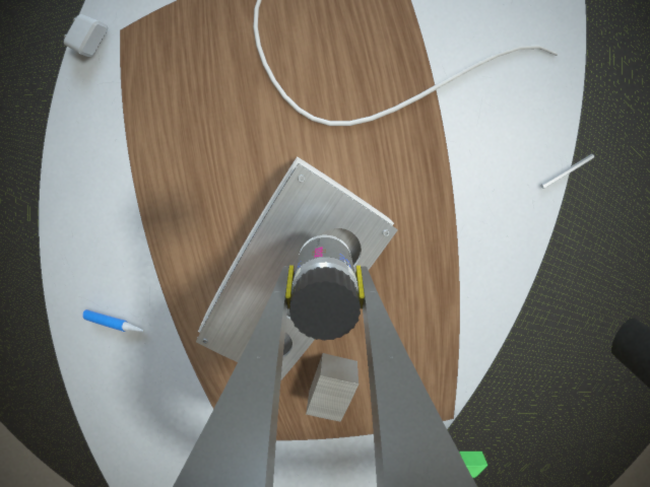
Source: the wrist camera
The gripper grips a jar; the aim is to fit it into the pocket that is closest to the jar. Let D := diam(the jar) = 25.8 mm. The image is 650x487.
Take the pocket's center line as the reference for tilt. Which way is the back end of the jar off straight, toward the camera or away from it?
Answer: Toward the camera, by 2.0°.
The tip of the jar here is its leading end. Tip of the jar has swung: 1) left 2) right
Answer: 2
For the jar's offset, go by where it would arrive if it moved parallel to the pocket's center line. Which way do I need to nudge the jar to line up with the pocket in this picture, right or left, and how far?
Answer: Right, 7 mm
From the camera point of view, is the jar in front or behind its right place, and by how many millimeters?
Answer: In front, 9 mm
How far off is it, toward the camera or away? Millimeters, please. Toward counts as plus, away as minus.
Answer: +9 mm
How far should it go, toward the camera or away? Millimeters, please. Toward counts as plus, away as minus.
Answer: -9 mm
